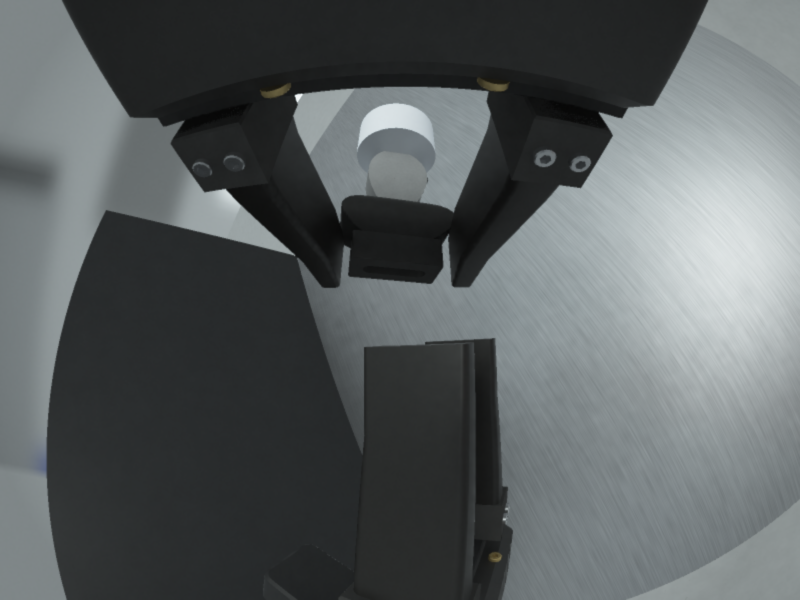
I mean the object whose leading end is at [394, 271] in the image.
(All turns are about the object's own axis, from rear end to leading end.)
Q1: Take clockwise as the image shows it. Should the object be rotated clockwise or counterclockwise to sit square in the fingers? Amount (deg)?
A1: counterclockwise, 12°
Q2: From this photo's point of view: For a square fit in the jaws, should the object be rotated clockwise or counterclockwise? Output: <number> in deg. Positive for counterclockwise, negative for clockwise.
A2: +12
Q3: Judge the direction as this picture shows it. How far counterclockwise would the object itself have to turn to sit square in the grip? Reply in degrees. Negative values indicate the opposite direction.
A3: +12
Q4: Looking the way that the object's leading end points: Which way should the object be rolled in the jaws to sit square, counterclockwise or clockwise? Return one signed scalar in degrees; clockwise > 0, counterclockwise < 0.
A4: +12
